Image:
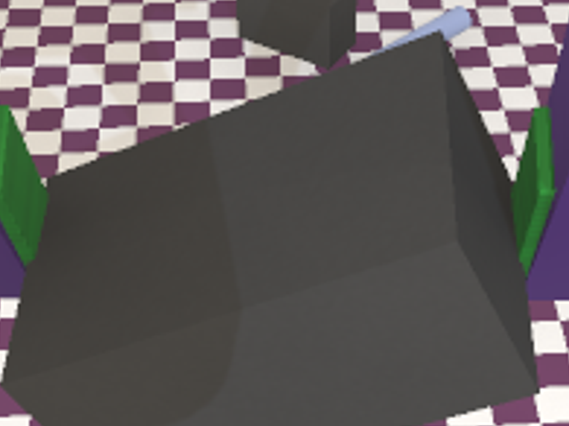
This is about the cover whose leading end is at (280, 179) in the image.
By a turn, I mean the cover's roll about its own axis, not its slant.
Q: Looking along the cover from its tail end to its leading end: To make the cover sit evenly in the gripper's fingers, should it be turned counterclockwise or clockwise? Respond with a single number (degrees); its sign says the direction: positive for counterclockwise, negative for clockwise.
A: -25

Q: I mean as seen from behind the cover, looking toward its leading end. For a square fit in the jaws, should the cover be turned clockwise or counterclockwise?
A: Clockwise

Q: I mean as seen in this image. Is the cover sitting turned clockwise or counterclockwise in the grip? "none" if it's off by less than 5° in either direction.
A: Counterclockwise
